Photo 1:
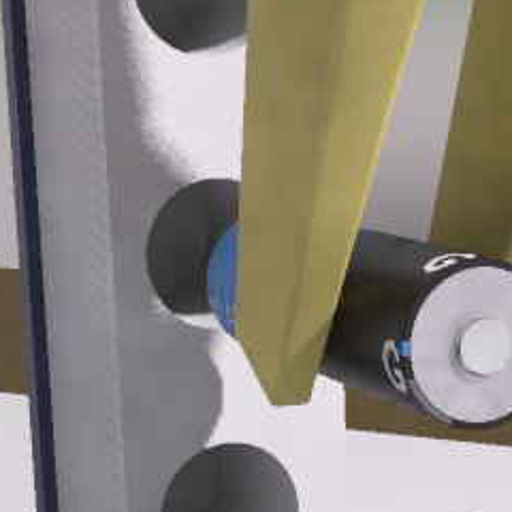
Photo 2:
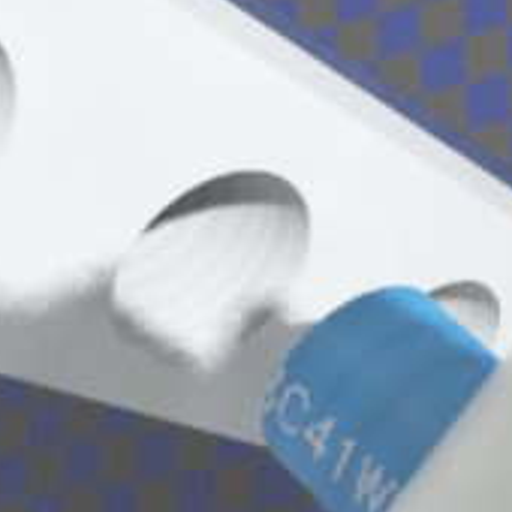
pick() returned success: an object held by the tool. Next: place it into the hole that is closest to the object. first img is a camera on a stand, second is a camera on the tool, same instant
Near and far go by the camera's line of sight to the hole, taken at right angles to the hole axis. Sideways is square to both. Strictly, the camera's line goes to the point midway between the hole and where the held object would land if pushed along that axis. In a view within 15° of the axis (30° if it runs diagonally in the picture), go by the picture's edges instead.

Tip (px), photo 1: (273, 280)
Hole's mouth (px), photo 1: (218, 254)
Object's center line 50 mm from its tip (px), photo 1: (413, 323)
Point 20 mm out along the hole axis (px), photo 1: (266, 267)
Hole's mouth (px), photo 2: (215, 271)
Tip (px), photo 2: (352, 374)
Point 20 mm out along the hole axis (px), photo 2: (338, 387)
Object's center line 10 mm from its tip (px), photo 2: (417, 437)
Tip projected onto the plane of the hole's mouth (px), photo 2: (235, 265)
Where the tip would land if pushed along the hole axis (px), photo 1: (227, 266)
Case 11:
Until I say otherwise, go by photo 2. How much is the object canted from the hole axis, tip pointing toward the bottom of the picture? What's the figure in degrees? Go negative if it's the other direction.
-1
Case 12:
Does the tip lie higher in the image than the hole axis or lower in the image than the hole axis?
Higher
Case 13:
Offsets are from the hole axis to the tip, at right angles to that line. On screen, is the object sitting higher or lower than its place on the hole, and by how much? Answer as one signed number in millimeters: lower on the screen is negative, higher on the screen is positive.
+2 mm
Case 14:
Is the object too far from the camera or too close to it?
Too far from the camera, by 2 mm.
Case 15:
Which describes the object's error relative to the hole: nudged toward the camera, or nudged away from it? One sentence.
It's nudged away from the camera.
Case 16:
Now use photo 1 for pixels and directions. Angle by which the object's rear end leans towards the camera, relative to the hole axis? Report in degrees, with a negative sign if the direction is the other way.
1
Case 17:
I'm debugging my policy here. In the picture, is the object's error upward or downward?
Downward
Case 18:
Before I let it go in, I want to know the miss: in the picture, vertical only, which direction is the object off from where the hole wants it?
Down
